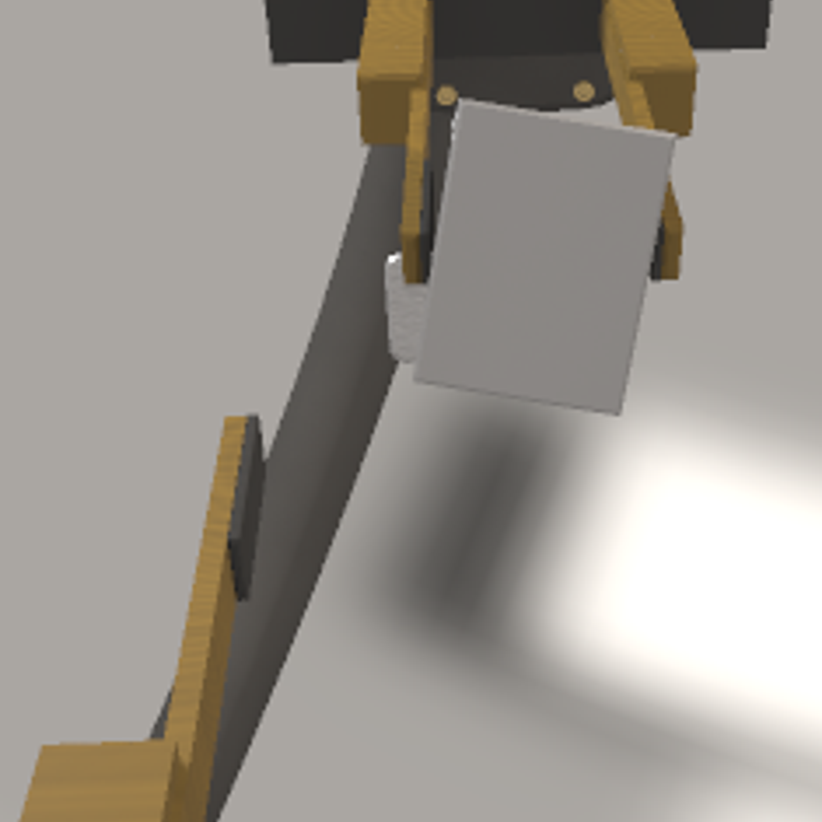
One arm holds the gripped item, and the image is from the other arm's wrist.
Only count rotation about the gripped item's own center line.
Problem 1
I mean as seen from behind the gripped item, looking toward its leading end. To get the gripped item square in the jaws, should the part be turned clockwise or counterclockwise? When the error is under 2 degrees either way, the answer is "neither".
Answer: Clockwise
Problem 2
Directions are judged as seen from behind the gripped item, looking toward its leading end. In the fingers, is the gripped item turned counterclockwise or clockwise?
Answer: Counterclockwise
